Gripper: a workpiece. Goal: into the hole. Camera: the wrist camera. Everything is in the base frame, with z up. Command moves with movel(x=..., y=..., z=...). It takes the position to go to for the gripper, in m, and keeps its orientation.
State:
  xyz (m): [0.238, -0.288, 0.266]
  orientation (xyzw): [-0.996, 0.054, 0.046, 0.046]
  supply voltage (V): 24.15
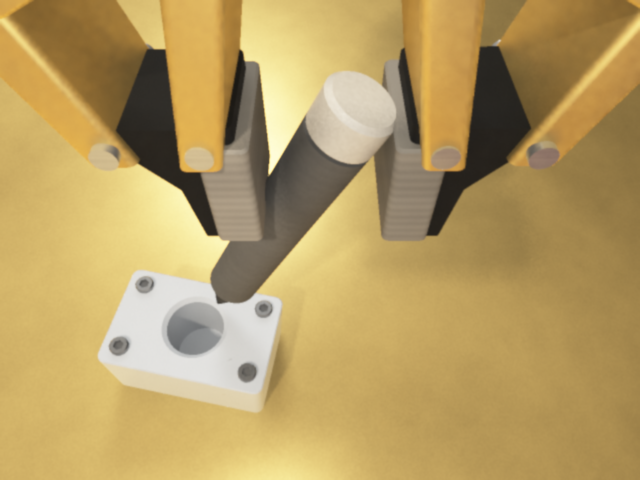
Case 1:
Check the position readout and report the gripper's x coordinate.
0.238 m

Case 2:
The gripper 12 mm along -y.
movel(x=0.238, y=-0.300, z=0.266)

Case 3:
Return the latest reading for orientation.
[-0.996, 0.054, 0.046, 0.046]
